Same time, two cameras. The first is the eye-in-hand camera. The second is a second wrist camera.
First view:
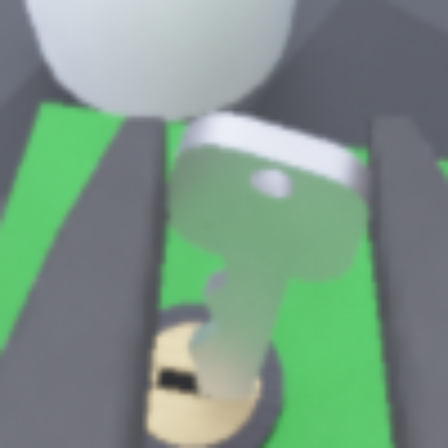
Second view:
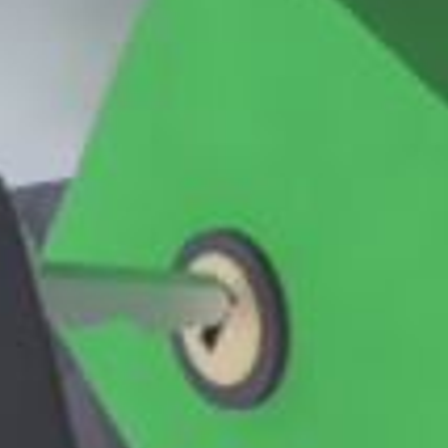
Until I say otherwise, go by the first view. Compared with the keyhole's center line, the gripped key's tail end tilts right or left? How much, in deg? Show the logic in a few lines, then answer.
Tip at (214, 388)
30 mm back along its center line: (254, 248)
If it were straight, that would be at (207, 238)
The difference has a component of 46.3 px right
At about 10.33 px/mm, that's 46.3 / 10.33 = 4.5 mm
Its tail end leans asin(4.5 / 30) = 9° that way, so its tip points left
So: right, 9 degrees
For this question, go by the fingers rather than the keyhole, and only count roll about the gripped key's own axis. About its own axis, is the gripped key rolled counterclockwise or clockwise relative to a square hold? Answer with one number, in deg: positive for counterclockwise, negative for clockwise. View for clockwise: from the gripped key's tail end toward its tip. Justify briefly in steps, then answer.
Across its tip, its midline runs from (203, 384) to (225, 391)
Square in the fingers, that would run from (203, 387) to (225, 389)
So it's rolled about 14° clockwise
So: -14
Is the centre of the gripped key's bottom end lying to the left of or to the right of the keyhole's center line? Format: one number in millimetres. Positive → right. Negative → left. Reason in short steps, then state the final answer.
Tip at (214, 388), keyhole at (194, 383)
Gap along the axis ≈ 0.9 mm
Pushed straight in, it lands at (214, 392)
Its miss has a component of 19.3 px right
Scale that way ≈ 9.11 px/mm
Offset = 19.3 / 9.11 = 2.1 mm
So: +2.1
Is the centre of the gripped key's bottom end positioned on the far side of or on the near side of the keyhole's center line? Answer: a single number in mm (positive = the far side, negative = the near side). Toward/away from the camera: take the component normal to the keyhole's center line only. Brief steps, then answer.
The first view: tip at (214, 388), keyhole at (194, 383)
The second view: tip at (221, 307), keyhole at (218, 318)
Let g be the gap along the axis, d the offset away from the first view's camera, and s the offset to the right in the first view
s ≈ 2.1 mm
In the first view it looks -0.6 mm out along the axis: 0.46 g + 0.89 d - 0.01 s = -0.6
In the second view it looks -0.6 mm out along the axis: 0.79 g + 0.51 d - 0.33 s = -0.6
Solving: g = 0.8 mm, d = -1.1 mm
So: -1.1
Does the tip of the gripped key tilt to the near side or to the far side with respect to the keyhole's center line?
far side
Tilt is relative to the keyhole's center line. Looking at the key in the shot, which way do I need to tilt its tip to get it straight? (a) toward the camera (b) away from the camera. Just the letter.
a
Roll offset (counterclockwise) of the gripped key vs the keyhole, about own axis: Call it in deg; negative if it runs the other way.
-4
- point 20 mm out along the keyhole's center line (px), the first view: (188, 288)
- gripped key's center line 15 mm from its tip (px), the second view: (119, 302)
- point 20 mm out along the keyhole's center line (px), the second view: (69, 333)
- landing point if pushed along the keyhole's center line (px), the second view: (228, 307)
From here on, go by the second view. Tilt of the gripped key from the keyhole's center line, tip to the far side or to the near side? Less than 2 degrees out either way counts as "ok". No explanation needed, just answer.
far side
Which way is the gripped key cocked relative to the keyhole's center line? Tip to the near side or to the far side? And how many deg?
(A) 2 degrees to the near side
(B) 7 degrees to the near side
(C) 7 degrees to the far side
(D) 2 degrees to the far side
C
